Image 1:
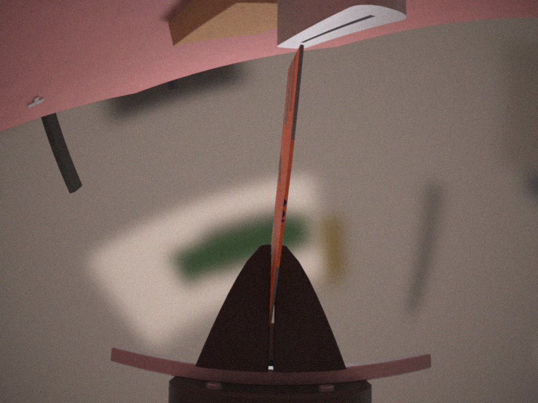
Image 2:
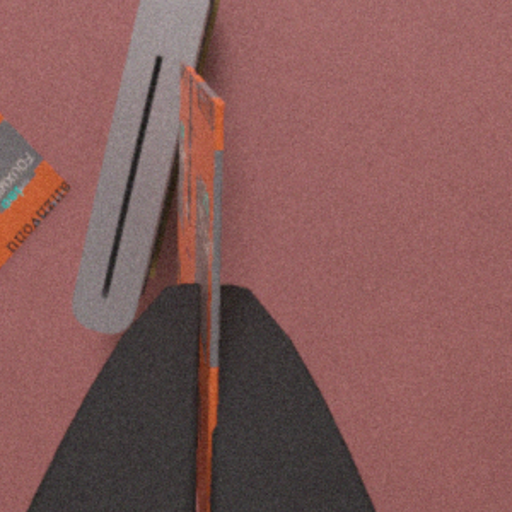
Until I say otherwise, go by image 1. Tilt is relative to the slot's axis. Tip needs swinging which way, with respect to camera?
Toward the camera.
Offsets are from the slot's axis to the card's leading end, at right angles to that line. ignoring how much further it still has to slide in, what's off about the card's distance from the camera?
it's too close
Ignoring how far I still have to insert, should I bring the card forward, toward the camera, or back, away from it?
I should bring it back.
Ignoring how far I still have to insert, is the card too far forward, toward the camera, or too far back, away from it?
It's too far forward.
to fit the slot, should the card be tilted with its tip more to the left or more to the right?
left
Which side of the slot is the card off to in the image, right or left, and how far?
Left, 10.9 mm
